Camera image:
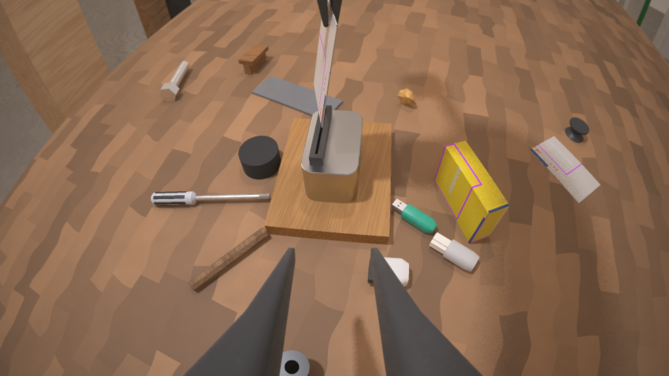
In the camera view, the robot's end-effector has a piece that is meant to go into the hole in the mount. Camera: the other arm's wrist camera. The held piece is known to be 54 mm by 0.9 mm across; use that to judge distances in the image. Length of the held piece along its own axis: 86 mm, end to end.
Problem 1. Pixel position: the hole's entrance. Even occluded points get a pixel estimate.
[321, 129]

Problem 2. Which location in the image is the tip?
[317, 104]

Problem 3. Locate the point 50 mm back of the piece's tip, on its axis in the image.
[324, 52]

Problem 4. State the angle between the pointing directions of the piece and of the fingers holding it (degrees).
9 degrees

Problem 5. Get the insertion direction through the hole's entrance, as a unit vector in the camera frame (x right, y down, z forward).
[0.03, 0.60, 0.80]

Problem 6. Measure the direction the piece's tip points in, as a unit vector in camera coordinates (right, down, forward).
[-0.13, 0.58, 0.80]

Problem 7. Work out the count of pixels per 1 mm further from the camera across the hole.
0.8

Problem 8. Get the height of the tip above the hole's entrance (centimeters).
2.26 cm

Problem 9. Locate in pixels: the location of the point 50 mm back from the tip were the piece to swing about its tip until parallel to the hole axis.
[313, 51]

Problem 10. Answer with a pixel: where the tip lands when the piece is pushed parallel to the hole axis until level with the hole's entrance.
[319, 124]

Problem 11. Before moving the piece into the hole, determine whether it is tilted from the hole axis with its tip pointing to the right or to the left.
left

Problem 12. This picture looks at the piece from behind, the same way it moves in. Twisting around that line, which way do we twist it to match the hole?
Clockwise.

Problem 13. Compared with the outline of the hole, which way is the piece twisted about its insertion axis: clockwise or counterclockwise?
It's twisted counterclockwise.

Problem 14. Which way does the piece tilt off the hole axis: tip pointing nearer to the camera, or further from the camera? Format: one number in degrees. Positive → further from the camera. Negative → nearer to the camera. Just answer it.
+2

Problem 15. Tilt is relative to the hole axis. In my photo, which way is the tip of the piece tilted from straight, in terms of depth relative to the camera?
Away from the camera

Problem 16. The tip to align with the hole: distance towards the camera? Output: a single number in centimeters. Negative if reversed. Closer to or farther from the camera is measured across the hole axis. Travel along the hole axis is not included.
+0.63

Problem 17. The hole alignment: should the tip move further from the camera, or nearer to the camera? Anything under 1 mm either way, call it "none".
nearer
